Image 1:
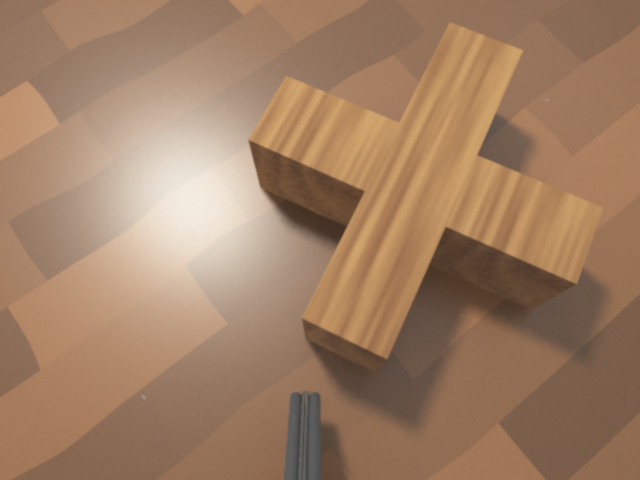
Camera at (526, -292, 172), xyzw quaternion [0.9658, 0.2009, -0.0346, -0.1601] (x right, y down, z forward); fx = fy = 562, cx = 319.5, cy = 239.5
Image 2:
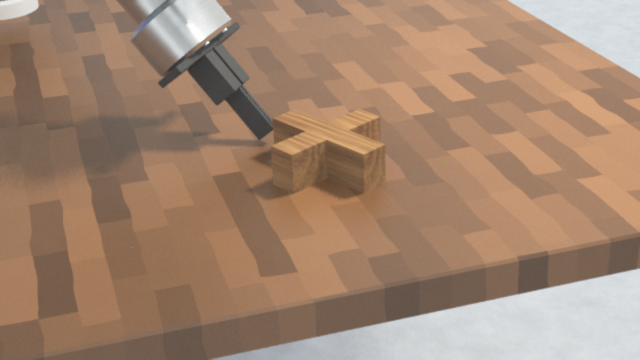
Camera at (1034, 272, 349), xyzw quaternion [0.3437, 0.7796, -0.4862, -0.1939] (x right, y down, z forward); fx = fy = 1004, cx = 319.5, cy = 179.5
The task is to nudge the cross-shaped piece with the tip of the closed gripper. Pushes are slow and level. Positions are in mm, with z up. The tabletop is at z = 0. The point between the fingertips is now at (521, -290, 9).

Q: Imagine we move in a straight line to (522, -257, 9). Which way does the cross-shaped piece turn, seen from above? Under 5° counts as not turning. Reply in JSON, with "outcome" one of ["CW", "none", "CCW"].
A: {"outcome": "none"}

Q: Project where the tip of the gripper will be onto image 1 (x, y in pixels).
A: (355, 310)

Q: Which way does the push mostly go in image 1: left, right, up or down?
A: up

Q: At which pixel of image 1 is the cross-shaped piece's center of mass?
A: (412, 196)
